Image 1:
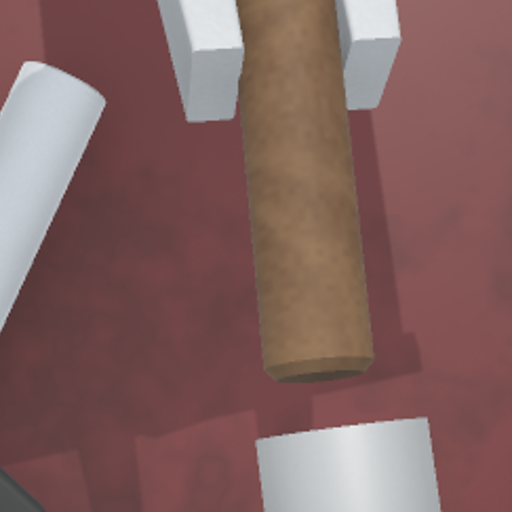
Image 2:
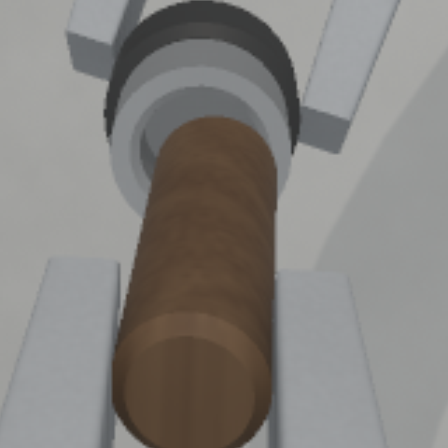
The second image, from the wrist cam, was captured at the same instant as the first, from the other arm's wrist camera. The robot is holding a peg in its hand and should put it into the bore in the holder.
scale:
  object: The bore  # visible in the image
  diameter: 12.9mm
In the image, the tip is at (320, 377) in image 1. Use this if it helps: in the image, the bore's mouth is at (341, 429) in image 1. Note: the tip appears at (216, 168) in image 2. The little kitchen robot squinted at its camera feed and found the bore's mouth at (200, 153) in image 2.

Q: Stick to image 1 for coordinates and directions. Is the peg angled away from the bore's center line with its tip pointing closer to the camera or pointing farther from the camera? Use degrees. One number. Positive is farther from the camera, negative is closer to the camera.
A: -2

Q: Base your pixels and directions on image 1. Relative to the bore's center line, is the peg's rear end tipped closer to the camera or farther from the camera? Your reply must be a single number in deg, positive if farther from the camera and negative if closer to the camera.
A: 2

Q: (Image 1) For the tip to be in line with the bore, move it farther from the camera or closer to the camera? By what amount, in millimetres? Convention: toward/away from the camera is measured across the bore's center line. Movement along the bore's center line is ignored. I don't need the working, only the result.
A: farther, 0.9 mm

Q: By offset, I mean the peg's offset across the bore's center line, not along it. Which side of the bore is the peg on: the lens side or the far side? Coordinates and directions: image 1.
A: the lens side

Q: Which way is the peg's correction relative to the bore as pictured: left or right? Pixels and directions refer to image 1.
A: Right

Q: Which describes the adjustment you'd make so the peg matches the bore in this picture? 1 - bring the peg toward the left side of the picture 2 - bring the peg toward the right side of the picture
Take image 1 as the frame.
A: 2
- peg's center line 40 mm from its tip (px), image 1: (286, 35)
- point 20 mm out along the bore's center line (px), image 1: (318, 252)
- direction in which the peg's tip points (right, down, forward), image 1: [0.09, 0.98, -0.18]
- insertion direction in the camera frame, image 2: [0.09, -0.19, 0.98]
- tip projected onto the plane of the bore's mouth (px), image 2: (216, 149)
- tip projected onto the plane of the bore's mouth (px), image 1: (327, 431)

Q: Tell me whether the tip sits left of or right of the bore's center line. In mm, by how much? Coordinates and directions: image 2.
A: right, 1.7 mm

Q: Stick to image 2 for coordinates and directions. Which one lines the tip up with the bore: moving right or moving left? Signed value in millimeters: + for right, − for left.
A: -1.7
